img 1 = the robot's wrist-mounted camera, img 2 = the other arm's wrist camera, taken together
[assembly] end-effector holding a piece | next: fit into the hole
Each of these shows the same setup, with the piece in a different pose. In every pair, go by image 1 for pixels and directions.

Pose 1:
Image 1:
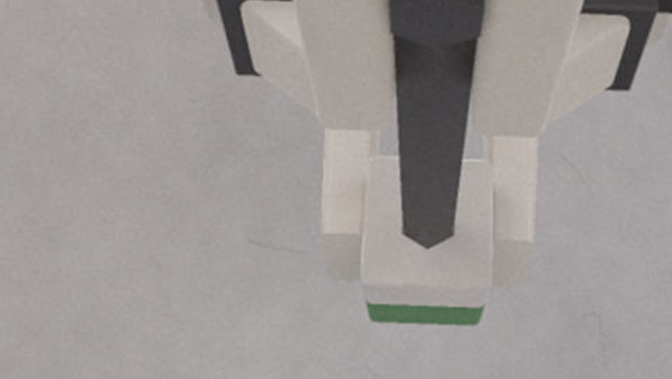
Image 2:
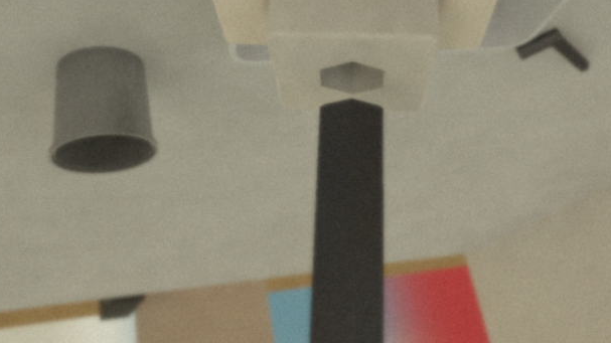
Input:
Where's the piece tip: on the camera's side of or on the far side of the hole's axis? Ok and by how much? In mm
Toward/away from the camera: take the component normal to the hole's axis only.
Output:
0 mm

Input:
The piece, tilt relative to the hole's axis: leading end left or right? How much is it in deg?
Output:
0 degrees

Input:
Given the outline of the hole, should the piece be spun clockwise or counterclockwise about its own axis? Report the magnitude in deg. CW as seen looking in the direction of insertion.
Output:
0 degrees

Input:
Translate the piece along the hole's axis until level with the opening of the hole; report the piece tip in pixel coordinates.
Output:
(428, 220)

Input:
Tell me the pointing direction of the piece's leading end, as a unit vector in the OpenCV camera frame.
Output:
[-0.03, 0.36, 0.93]

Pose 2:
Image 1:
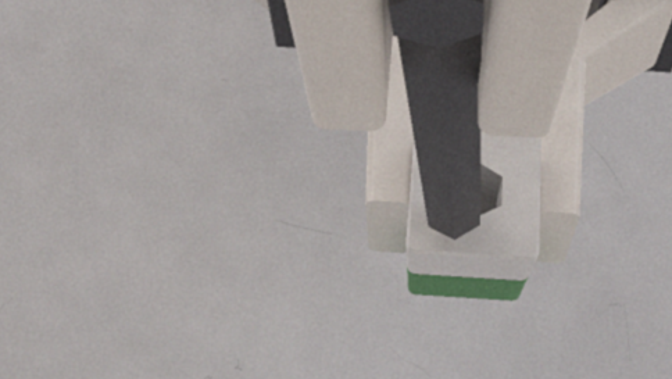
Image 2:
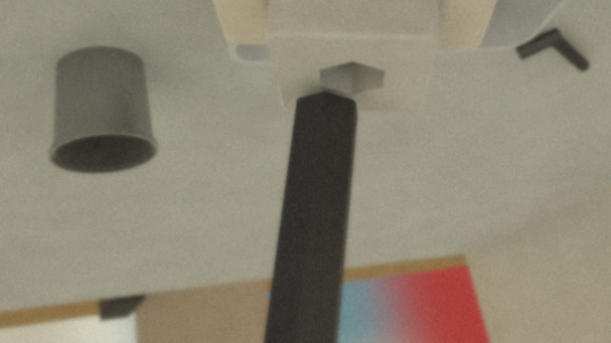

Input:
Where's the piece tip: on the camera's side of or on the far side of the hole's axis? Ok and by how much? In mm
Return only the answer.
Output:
Camera's side, 4 mm

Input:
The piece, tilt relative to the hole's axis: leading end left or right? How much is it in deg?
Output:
Right, 4 degrees

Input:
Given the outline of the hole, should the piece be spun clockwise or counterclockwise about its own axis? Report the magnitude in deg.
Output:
Clockwise, 5 degrees

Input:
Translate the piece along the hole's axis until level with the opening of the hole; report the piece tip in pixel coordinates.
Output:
(453, 216)

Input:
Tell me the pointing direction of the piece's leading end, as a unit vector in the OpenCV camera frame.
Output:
[0.03, 0.37, 0.93]

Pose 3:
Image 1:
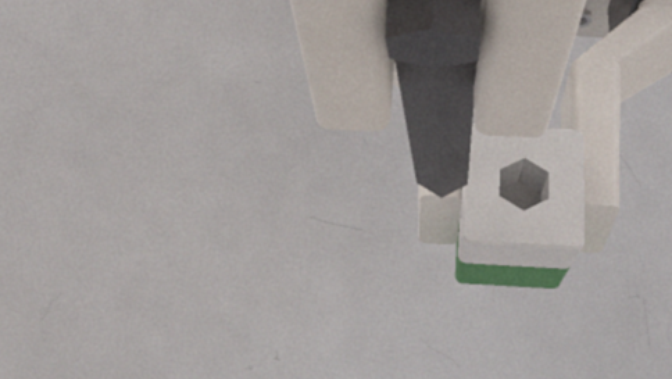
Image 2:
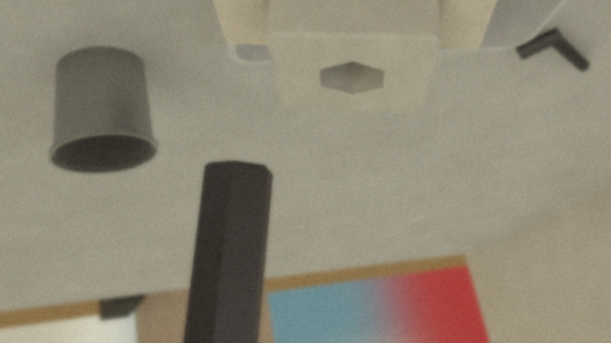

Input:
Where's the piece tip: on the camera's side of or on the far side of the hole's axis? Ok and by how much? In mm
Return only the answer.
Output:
Camera's side, 4 mm

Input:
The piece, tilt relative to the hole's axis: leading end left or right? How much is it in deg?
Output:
Right, 1 degree

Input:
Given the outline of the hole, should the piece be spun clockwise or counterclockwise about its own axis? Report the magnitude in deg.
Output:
Clockwise, 1 degree

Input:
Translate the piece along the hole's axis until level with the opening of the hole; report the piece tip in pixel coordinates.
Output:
(440, 195)

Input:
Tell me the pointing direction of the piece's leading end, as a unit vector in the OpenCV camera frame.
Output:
[0.01, 0.23, 0.97]

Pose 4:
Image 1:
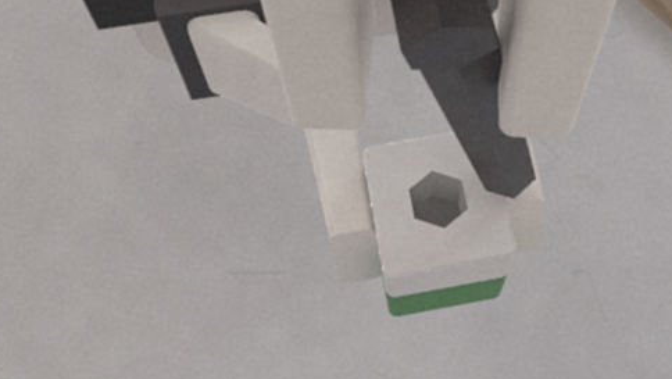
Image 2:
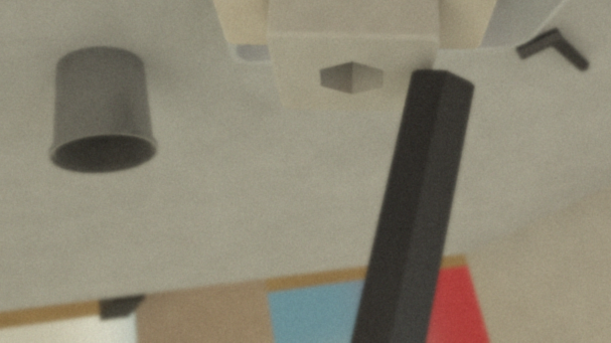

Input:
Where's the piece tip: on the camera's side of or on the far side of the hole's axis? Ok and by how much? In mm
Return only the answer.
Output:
Far side, 5 mm

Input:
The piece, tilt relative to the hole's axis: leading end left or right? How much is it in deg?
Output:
Right, 10 degrees

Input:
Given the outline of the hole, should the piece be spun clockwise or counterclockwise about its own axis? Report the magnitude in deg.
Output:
0 degrees

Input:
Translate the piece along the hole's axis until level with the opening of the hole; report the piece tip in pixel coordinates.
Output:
(507, 174)

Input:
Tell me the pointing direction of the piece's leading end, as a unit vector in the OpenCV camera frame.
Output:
[0.16, 0.23, 0.96]
